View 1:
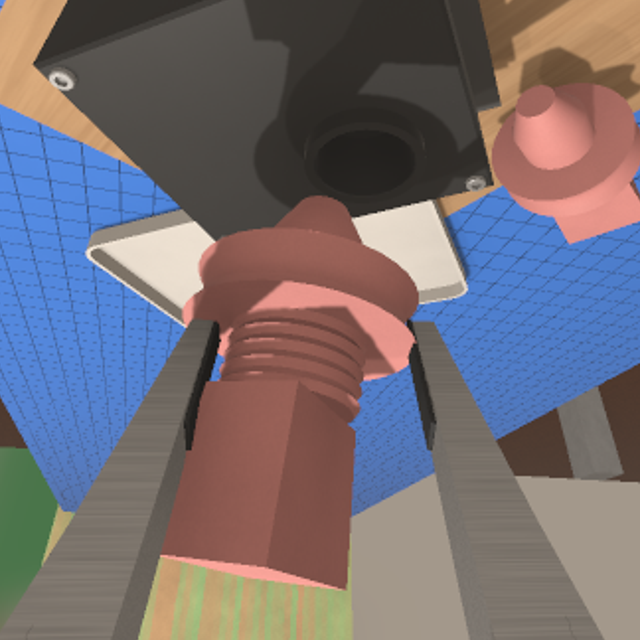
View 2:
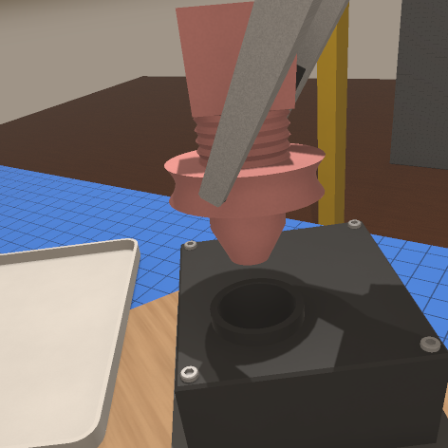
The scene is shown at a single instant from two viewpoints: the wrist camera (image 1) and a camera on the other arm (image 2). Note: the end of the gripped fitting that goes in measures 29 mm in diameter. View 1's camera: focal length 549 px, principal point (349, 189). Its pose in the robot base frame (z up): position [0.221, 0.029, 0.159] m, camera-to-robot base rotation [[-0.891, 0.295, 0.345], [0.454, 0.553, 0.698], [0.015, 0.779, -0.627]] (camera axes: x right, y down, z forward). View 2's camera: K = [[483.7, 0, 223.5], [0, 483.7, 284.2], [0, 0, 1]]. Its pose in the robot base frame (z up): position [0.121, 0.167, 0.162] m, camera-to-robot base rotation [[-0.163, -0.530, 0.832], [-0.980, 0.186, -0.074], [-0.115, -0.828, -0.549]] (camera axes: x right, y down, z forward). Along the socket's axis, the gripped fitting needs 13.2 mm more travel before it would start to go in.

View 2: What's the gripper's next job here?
Tilt the gripped fitting's tail end 2° left and 8° to the near side, pivoting on its leading end. Shift the gripped fitting 1 mm right and 14 mm to the near side. Then slide it straight in.
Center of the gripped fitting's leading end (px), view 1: (323, 211)
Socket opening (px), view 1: (365, 166)
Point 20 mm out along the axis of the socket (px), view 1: (367, 220)
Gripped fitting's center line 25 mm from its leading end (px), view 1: (308, 287)
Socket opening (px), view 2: (256, 304)
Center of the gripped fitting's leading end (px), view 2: (249, 257)
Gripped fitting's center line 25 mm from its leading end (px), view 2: (246, 196)
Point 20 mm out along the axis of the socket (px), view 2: (252, 260)
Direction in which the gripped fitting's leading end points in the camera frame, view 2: [0.08, 0.90, 0.44]
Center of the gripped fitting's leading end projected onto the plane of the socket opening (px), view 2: (252, 285)
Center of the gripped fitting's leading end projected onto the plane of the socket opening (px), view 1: (323, 177)

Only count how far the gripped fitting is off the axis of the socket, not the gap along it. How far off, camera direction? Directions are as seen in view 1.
5 mm too far from the camera.

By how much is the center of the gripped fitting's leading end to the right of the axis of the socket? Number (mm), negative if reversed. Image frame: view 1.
-13

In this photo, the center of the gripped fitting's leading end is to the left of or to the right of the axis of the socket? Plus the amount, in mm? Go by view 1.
13 mm left
